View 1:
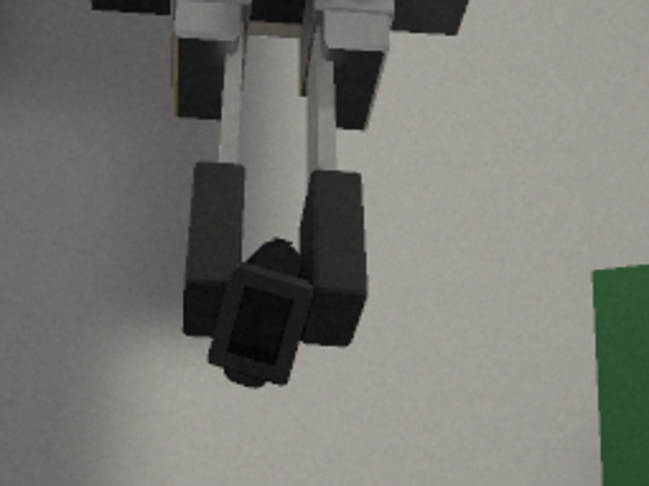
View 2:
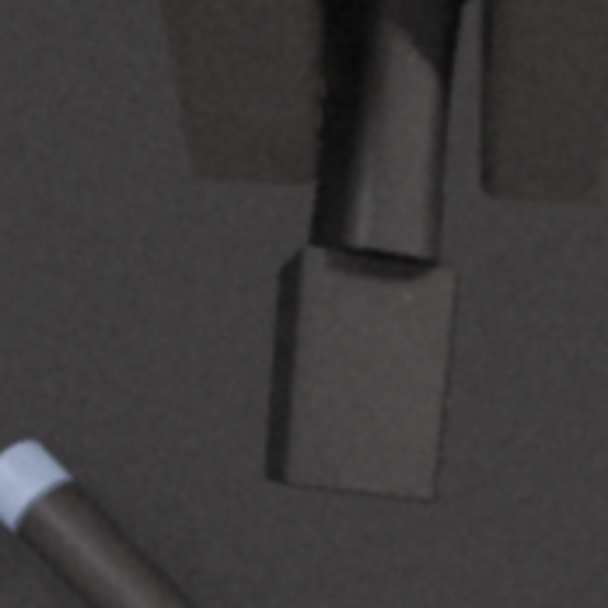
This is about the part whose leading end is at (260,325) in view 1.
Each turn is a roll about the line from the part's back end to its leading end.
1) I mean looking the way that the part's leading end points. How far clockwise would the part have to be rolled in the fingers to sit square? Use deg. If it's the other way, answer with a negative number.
12
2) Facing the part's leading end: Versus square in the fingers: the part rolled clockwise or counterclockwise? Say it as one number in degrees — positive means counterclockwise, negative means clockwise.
-12
